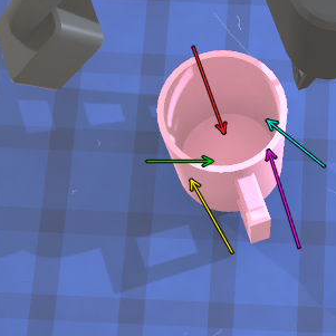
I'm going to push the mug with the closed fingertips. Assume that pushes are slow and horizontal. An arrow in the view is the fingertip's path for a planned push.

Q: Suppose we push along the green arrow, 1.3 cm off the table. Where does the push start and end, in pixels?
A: From (146, 161) to (212, 161)

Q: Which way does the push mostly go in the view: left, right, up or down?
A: right

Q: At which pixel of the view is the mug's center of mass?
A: (229, 150)

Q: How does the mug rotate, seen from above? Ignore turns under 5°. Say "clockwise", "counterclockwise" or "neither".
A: neither
